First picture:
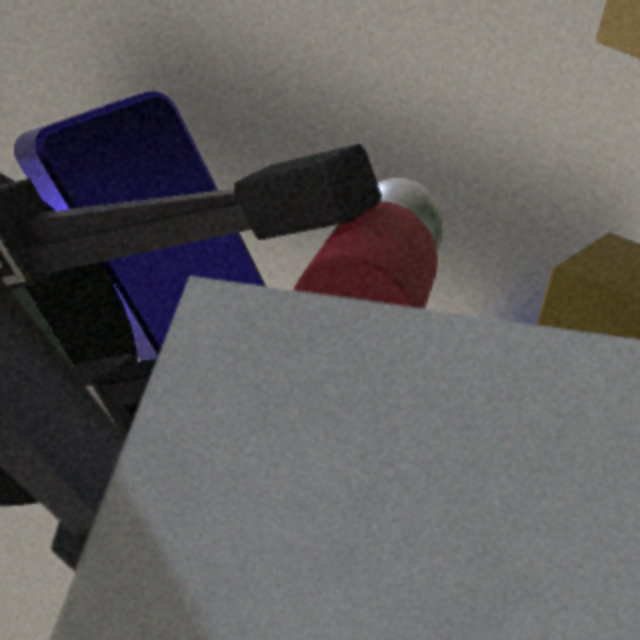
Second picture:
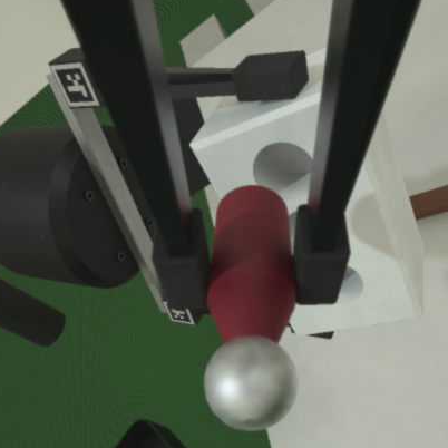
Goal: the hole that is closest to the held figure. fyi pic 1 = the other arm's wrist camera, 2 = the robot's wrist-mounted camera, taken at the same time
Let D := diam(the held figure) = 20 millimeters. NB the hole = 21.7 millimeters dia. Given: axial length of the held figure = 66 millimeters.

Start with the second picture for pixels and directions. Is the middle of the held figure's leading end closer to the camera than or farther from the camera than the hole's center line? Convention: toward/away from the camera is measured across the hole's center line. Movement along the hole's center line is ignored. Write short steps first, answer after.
The second picture: leading end at x=252, y=216, hole at x=284, y=173
The first picture: leading end at x=353, y=320, hole at x=375, y=473
Let g be the gap along the axis, d the offset away from the second picture's camera, and s the offset to the right in the second picture
s ≈ -3.9 mm
In the second picture it looks 13.9 mm out along the axis: 0.51 g + 0.86 d + 0.02 s = 13.9
In the first picture it looks -6.1 mm across the axis (right is positive): 0.67 d + 0.74 s = -6.1
Solving: g = 35.5 mm, d = -4.8 mm
So: closer

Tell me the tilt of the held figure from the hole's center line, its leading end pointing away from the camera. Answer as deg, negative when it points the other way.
5

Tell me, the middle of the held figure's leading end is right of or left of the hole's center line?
left
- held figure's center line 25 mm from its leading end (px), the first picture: x=377, y=271
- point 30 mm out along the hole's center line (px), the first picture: x=390, y=343
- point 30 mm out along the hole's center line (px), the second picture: x=264, y=223
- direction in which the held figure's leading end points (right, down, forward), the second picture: [0.00, -0.69, 0.72]
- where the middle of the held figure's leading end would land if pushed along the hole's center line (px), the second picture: x=278, y=156
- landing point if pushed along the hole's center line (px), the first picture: x=329, y=471

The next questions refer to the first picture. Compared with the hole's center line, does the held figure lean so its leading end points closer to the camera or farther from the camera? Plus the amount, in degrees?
12° closer
